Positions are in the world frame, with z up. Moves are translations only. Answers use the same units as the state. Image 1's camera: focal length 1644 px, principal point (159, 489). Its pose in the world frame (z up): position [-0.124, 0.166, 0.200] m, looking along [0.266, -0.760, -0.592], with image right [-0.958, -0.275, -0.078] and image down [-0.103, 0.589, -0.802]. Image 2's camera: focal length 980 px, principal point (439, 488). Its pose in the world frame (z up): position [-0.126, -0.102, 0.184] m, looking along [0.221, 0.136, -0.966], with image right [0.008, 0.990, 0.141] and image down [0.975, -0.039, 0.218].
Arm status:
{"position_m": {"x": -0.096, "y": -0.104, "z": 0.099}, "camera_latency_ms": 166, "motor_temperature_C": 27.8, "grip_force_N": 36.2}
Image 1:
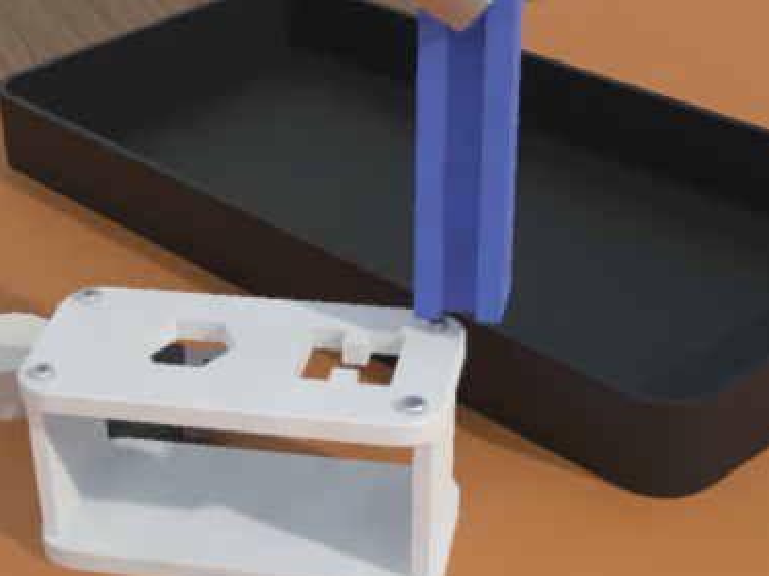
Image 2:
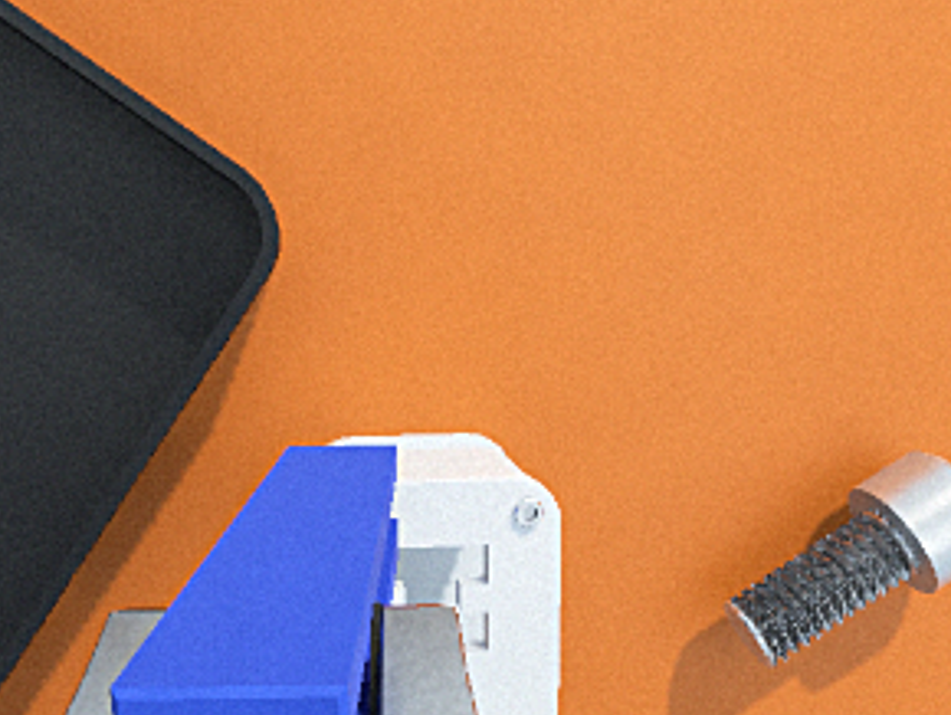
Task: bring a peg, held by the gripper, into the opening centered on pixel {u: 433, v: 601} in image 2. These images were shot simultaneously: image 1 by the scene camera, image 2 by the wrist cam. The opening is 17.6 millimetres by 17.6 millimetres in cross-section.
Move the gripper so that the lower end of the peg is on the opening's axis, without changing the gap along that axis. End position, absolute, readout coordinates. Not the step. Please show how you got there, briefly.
Now at {"x": -0.096, "y": -0.104, "z": 0.099}
Move by {"x": 0.018, "y": 0.013, "z": 0.000}
x: -0.096 + 0.018 = -0.078
y: -0.104 + 0.013 = -0.091
z: 0.099 + 0.000 = 0.099
So: {"x": -0.078, "y": -0.091, "z": 0.099}
